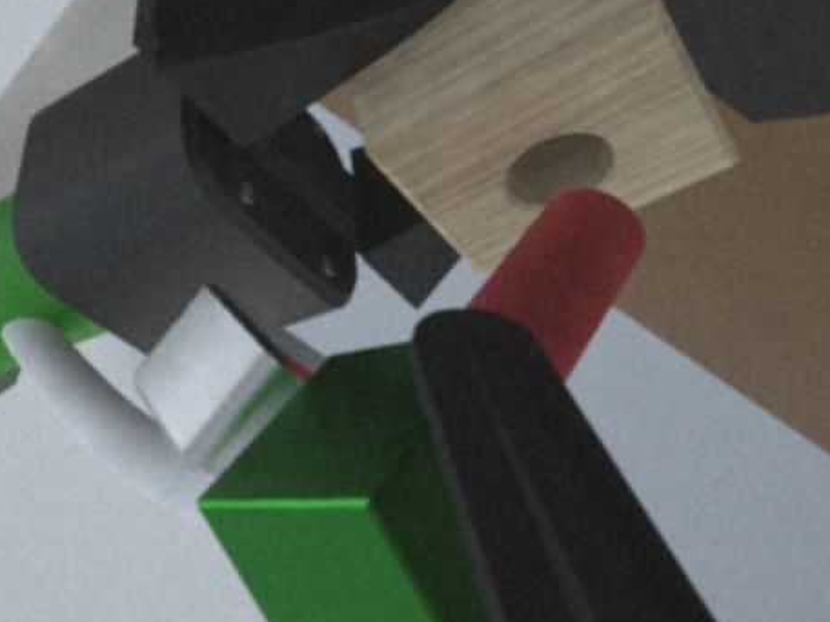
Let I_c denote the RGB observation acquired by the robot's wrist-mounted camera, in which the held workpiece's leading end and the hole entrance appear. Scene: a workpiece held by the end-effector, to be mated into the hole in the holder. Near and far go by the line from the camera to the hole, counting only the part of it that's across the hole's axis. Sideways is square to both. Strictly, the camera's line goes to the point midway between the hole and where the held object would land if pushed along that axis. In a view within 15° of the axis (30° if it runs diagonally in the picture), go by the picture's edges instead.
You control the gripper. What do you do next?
Tilt the workpiece's tail end 27° right and 34° away from the camera, pivoting on its tip. Move the workpiece 1 mm left and 2 mm away from the camera. Then guide it straight in.
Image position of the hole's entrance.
(561, 174)
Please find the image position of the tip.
(593, 229)
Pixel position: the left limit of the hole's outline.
(510, 194)
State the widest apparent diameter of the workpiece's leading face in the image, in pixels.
88
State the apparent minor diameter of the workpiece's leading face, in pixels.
68
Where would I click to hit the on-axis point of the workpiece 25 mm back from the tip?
(543, 301)
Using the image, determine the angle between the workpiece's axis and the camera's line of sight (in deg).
33
